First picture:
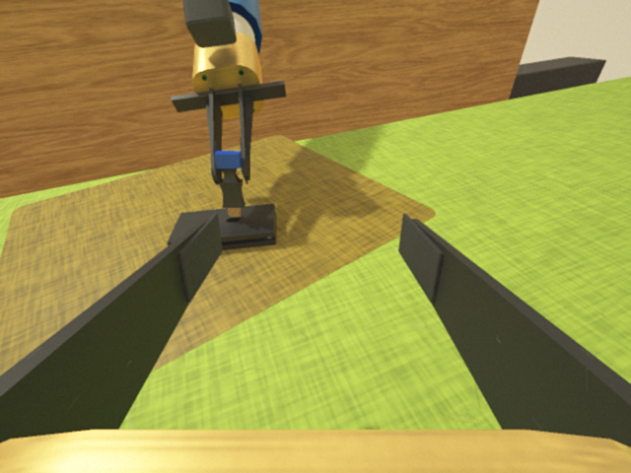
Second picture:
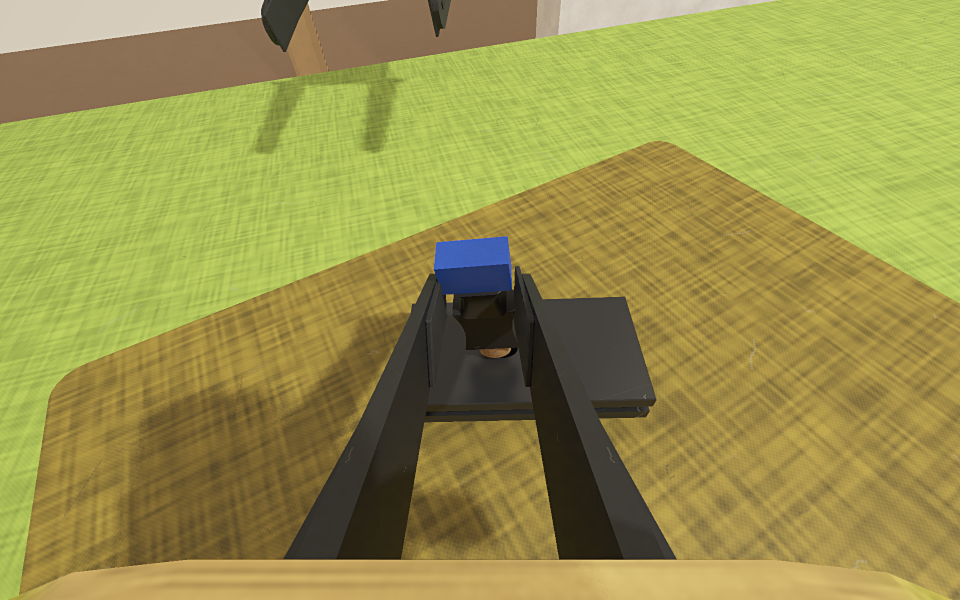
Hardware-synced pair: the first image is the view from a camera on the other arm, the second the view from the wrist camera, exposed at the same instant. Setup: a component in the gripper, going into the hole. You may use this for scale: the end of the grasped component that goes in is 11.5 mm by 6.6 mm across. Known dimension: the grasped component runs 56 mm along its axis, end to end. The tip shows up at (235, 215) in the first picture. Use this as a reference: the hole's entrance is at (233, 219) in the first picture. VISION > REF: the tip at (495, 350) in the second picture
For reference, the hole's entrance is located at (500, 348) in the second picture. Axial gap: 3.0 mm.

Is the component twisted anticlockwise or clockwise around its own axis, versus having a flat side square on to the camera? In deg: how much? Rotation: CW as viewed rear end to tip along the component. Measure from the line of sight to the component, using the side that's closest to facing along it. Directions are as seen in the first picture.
Can't tell exactly from this view: probably between 24° clockwise and 11° anticlockwise. A closer look or another angle would help.

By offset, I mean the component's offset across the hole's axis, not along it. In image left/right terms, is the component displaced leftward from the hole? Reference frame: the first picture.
No

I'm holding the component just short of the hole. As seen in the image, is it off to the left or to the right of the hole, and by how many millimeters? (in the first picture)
To the right, 2.5 mm

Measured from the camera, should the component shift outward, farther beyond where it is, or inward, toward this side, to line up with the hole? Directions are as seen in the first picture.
Inward

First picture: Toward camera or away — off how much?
1.9 mm away from the camera.

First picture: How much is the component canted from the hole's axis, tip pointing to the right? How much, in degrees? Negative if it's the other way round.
-7

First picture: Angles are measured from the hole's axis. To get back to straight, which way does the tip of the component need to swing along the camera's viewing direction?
Away from the camera

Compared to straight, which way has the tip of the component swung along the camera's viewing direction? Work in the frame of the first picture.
Toward the camera

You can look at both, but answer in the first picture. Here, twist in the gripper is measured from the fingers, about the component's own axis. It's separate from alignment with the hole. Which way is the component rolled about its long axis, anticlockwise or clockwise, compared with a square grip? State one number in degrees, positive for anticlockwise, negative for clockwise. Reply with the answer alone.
-1

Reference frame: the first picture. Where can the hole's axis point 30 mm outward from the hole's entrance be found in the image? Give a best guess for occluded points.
(225, 190)

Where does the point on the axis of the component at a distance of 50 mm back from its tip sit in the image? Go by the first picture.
(228, 159)

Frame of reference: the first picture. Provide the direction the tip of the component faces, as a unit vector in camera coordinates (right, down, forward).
[-0.02, 0.86, 0.51]

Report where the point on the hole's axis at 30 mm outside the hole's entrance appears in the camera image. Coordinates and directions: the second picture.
(499, 297)

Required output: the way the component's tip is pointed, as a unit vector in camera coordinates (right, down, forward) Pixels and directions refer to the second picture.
[0.14, 0.55, 0.82]

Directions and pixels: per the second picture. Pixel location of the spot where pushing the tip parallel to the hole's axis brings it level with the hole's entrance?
(495, 354)

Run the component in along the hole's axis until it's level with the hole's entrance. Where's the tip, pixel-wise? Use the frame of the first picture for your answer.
(235, 218)
